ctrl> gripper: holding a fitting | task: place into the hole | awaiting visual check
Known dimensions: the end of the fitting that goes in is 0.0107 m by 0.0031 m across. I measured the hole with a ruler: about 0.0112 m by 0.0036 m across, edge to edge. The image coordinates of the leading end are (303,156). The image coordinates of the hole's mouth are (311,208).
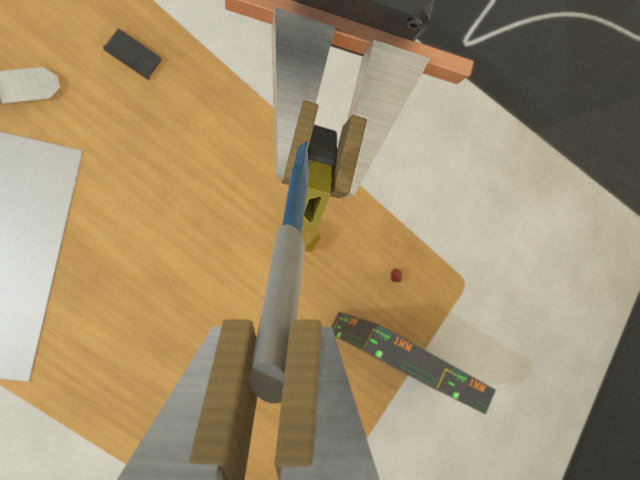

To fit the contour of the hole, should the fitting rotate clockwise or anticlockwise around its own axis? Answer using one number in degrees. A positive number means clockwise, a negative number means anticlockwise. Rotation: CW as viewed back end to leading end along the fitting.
+19.9
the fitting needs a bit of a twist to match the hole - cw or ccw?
cw
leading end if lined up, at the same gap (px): (310,215)
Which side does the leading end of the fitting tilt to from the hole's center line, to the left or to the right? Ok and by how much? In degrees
right, 0.5°
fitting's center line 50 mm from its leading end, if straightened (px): (286,282)
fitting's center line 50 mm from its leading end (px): (284,281)
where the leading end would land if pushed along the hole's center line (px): (303,150)
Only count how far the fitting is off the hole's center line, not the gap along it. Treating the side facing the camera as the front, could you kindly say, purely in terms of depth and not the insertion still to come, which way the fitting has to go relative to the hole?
Toward the back
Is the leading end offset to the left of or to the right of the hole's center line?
left
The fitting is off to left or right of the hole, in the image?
Left
